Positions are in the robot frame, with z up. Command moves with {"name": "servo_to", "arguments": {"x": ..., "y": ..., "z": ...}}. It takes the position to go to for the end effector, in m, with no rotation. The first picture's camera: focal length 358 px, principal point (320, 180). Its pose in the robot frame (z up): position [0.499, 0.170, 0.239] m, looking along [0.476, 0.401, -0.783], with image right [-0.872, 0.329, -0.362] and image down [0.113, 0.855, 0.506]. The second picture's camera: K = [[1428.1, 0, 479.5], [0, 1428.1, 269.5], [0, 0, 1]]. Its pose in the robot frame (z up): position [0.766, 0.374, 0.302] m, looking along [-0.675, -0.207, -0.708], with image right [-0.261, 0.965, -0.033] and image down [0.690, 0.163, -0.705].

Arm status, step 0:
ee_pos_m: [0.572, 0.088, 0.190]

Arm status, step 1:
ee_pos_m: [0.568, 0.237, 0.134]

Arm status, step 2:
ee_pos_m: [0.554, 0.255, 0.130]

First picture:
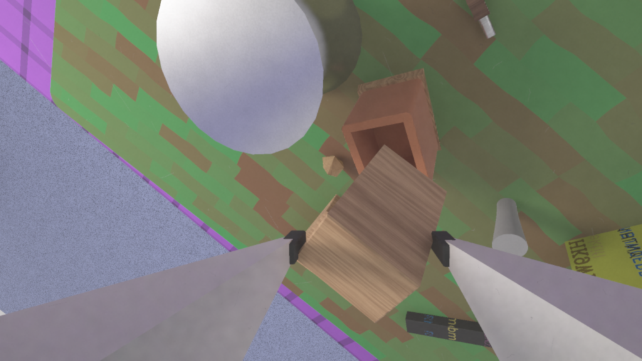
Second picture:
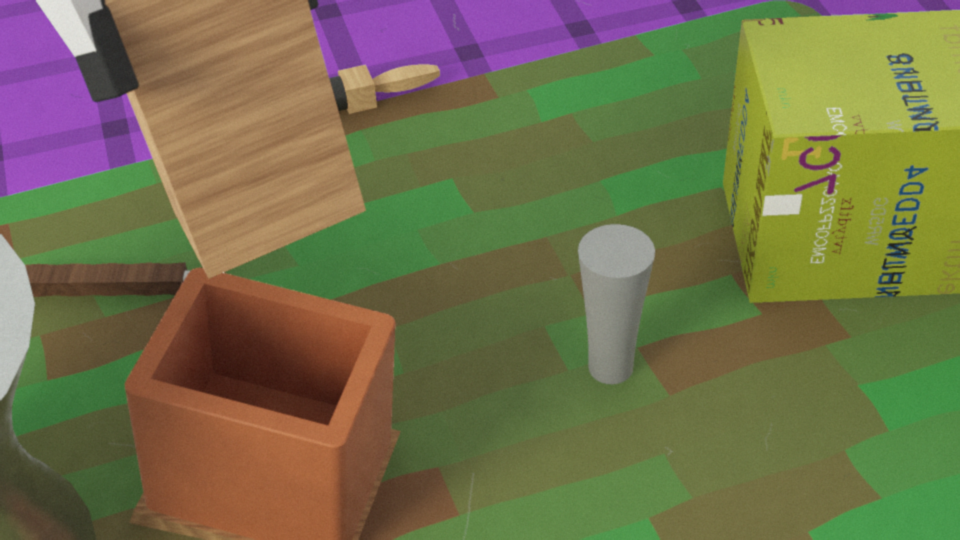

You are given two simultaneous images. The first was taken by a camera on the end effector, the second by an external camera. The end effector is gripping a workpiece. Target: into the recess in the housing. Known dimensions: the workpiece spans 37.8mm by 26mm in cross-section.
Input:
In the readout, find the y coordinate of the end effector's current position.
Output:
0.255 m

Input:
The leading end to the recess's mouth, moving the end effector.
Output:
{"name": "servo_to", "arguments": {"x": 0.568, "y": 0.254, "z": 0.098}}

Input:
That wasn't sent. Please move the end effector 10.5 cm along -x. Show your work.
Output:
Now at [0.554, 0.255, 0.130]
Move by [-0.105, 0.000, 0.000]
x: 0.554 - 0.105 = 0.449
y: 0.255 + 0.000 = 0.255
z: 0.130 + 0.000 = 0.130
Final answer: {"name": "servo_to", "arguments": {"x": 0.449, "y": 0.255, "z": 0.130}}
